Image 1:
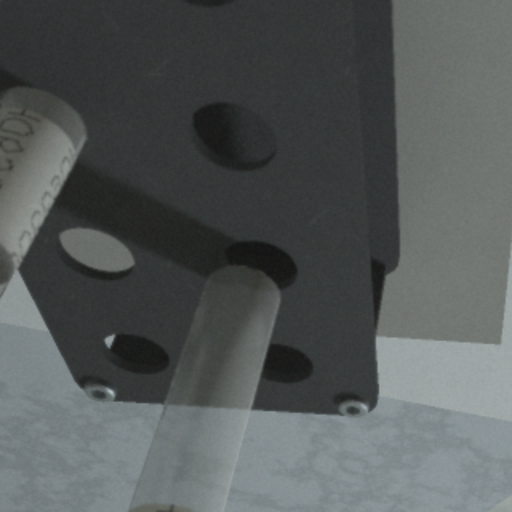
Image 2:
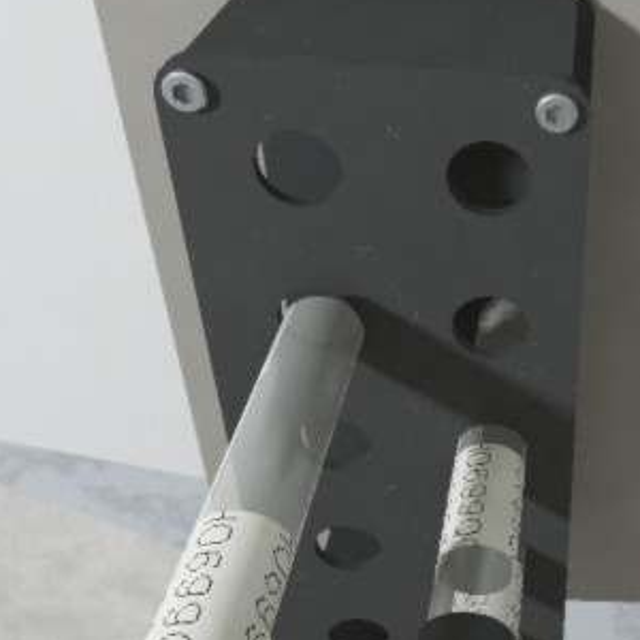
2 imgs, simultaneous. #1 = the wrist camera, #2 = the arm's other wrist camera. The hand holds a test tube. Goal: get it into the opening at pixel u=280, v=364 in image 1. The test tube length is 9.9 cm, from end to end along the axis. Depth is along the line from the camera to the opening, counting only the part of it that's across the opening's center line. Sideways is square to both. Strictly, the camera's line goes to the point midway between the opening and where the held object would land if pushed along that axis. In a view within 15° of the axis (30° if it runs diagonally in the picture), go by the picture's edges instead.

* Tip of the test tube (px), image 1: x=244, y=287
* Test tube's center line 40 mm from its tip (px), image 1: x=188, y=473
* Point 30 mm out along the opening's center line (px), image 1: x=249, y=487
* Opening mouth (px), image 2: x=298, y=169
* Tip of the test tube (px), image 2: x=325, y=324
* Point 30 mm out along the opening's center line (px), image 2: x=243, y=274
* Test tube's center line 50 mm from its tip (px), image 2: x=241, y=550
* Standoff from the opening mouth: 3.6 mm
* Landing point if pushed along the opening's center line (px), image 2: x=330, y=311
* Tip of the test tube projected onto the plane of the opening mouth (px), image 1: x=249, y=273

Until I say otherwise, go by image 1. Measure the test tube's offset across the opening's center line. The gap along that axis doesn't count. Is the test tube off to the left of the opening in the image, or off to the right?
It's off to the left.

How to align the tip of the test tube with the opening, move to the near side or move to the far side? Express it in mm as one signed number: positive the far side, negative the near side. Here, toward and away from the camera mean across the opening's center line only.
26.9

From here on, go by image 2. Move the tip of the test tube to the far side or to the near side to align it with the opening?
Near side

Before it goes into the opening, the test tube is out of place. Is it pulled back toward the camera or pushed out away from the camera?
Pushed out

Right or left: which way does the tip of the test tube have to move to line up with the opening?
Left

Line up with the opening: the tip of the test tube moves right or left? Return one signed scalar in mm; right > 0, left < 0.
-14.1
